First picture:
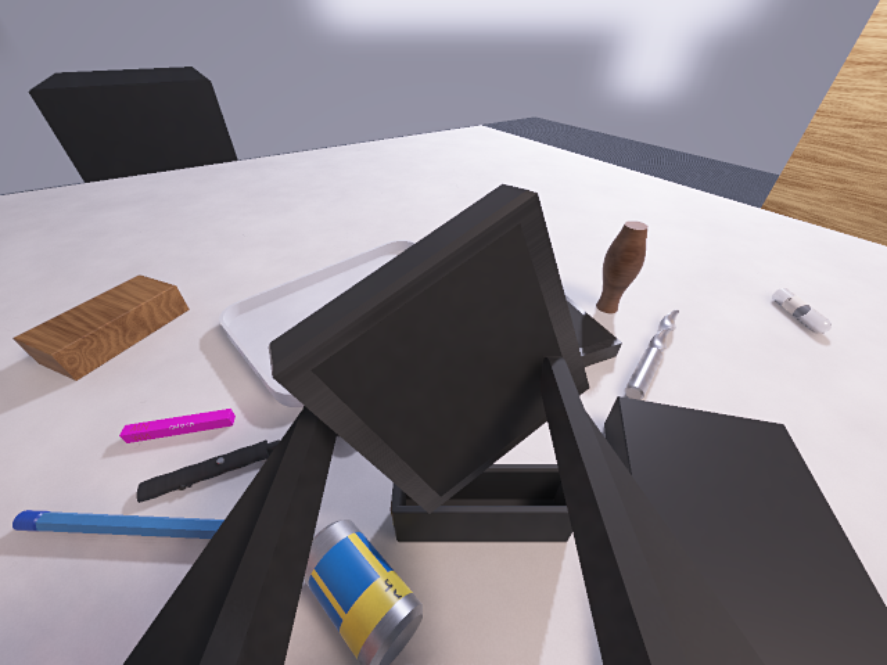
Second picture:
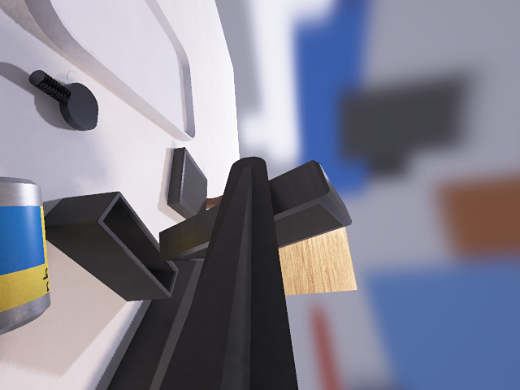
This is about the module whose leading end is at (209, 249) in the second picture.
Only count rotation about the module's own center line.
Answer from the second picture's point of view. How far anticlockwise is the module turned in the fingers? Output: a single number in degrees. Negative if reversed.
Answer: 28
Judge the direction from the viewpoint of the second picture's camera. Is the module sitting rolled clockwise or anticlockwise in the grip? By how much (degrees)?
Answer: anticlockwise, 28 deg
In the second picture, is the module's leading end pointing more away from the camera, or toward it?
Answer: away
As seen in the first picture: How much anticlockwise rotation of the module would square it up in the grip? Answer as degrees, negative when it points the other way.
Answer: -28
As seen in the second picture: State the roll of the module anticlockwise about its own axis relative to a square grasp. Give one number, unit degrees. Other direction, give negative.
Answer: 28
